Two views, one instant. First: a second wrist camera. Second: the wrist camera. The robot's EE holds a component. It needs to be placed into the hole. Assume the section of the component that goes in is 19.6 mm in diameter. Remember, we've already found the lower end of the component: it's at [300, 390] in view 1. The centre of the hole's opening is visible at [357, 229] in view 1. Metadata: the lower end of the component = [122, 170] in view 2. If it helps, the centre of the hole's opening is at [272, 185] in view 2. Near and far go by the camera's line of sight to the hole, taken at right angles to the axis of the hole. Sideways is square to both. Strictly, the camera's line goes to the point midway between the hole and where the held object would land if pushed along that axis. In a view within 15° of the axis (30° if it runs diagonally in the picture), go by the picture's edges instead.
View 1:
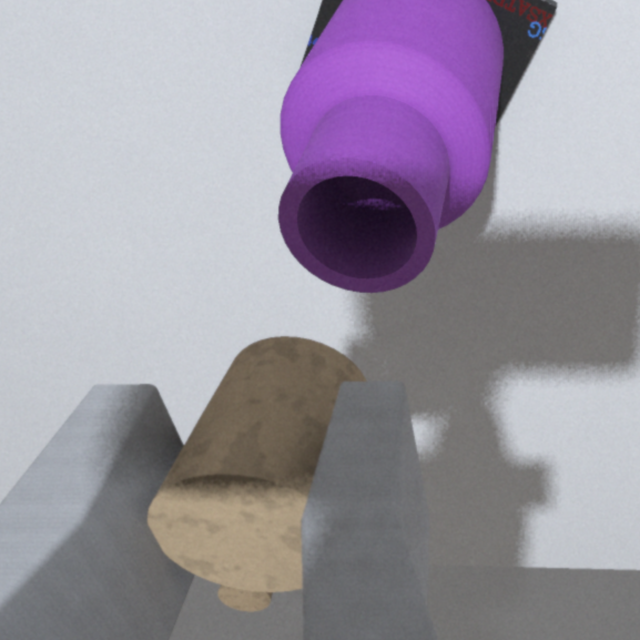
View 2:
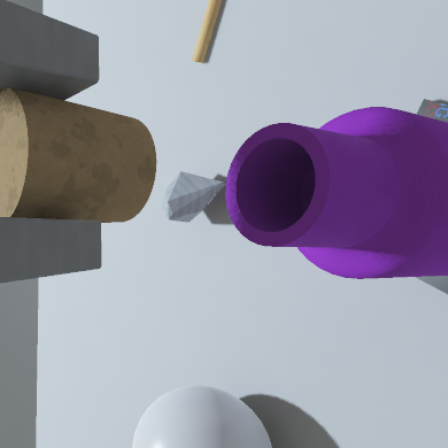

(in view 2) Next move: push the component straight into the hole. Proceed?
Yes. It's lined up and straight, so guide it straight in.
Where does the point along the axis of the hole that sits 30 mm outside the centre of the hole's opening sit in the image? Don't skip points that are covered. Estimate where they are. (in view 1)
[318, 342]
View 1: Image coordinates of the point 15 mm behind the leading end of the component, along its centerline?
[270, 476]
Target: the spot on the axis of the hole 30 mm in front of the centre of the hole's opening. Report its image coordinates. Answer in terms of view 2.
[165, 174]
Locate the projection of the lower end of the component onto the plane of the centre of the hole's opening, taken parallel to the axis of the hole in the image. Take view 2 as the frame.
[272, 185]
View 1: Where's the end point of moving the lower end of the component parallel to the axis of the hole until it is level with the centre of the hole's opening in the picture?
[357, 229]
